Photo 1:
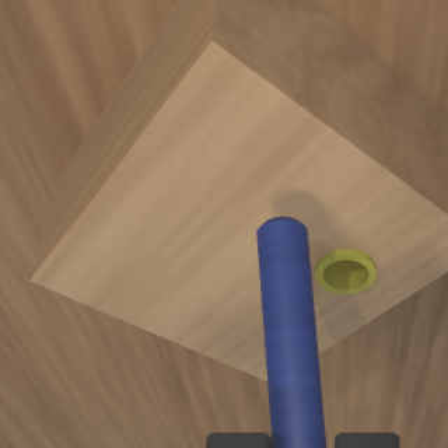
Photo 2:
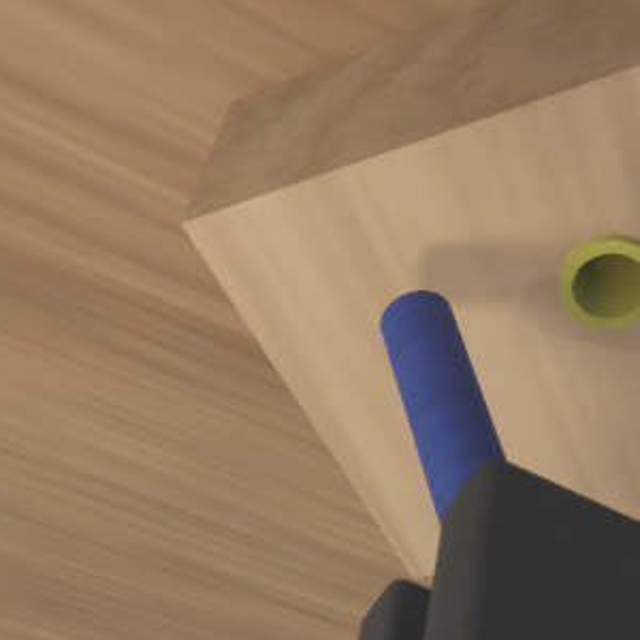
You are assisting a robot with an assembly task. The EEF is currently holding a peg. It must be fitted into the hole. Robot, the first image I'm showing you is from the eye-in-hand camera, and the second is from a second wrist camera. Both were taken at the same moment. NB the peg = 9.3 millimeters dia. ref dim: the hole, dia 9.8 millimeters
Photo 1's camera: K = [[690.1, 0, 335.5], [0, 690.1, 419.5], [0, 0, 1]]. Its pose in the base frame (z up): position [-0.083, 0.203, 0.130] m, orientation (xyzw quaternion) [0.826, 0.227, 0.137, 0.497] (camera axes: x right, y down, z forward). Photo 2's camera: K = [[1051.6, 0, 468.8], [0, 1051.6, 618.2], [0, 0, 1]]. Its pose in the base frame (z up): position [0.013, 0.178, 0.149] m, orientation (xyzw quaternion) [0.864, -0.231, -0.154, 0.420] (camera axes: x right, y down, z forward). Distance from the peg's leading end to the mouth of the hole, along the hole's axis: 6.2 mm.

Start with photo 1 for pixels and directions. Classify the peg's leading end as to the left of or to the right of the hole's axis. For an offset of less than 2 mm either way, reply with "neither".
left
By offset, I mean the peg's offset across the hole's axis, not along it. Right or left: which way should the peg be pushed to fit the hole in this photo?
It should be pushed to the right.
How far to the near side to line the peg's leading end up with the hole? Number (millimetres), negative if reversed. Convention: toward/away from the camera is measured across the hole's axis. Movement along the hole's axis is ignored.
-21.1
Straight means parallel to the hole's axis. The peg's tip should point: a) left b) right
b
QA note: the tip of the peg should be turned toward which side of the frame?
Right
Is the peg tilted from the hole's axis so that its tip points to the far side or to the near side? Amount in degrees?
near side, 18 deg
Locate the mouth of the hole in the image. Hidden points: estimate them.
(345, 275)
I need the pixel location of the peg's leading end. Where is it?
(281, 225)
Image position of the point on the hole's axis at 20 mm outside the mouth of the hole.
(346, 353)
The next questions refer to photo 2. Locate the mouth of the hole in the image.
(610, 287)
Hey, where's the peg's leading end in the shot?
(414, 314)
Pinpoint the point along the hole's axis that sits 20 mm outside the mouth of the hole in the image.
(612, 391)
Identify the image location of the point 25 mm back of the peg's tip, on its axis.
(462, 458)
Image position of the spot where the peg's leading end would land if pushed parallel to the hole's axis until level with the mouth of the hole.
(419, 284)
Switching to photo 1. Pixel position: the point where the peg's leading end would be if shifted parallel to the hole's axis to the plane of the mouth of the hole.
(282, 200)
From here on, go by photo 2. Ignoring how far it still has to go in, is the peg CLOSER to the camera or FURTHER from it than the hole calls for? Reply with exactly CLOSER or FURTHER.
FURTHER
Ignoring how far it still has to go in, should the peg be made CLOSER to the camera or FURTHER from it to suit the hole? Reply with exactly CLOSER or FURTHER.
CLOSER
